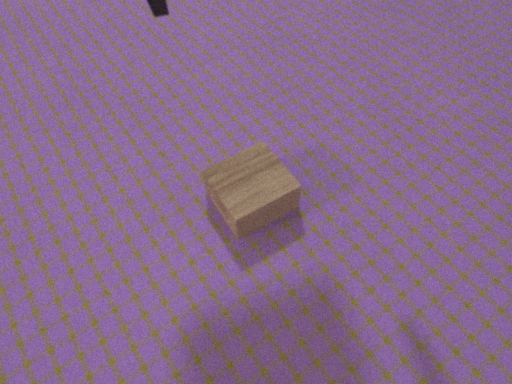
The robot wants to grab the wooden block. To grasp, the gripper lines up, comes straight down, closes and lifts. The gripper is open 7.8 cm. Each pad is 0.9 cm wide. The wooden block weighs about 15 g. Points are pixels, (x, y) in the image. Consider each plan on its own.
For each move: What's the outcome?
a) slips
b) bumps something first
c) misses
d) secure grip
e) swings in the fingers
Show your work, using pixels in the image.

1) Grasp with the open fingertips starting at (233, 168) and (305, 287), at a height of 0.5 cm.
Way in: clear.
The fingers overlap it by 1.4 cm from their tips.
Width at the pads: 3.5 cm
Once gripped, the pads press on it head-on.
Weight: about 15 g
Center of mass: (251, 188), 0.1 cm horizontally from the middle of where it's gripped
The pads can hold that.
Answer: d

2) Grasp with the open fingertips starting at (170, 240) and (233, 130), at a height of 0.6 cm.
Way in: clear.
The fingers overlap it by 1.3 cm from their tips.
They meet a corner or a slope.
That's too steep for friction to hold.
Answer: a
